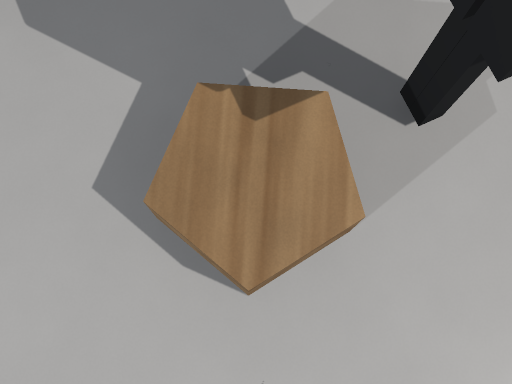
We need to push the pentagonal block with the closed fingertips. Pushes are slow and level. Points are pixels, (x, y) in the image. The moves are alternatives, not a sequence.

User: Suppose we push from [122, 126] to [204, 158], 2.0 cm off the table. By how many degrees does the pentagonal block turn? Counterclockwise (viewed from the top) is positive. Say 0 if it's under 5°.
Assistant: 0

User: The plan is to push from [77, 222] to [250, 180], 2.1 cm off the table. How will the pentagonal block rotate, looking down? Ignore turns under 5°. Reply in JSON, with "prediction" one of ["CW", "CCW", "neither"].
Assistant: {"prediction": "neither"}

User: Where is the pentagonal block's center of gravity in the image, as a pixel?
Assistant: [256, 184]
